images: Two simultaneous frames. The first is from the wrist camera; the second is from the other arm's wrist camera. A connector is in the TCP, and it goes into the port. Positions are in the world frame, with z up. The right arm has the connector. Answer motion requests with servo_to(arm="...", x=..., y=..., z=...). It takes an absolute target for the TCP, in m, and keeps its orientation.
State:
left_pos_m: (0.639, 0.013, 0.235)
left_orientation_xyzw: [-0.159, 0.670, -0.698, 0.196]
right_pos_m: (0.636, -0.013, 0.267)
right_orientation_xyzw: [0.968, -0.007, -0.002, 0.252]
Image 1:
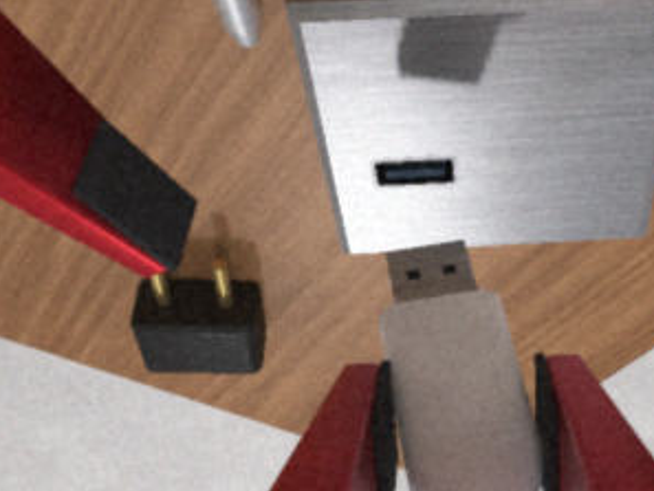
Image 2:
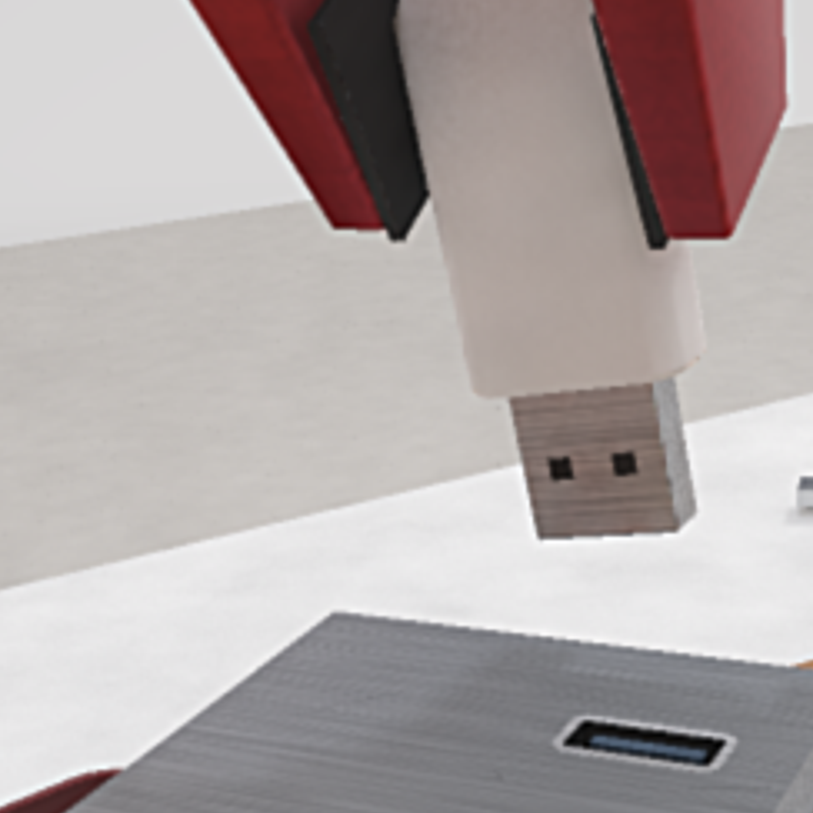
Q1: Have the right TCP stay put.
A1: servo_to(arm="right", x=0.636, y=-0.013, z=0.267)
